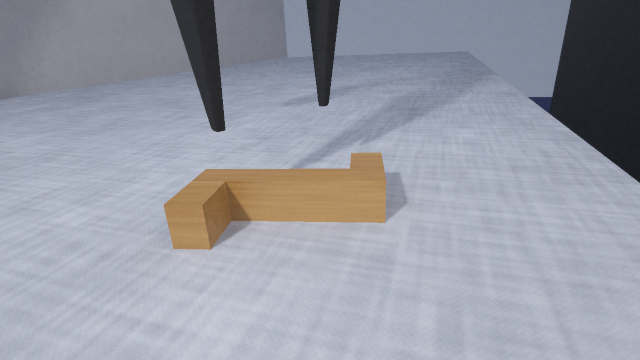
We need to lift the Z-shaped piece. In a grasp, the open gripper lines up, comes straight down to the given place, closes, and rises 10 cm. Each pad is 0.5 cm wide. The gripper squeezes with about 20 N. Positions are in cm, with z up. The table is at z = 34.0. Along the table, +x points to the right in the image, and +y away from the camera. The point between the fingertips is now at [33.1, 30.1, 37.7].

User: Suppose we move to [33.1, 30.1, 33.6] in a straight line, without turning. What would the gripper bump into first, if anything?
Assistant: The Z-shaped piece
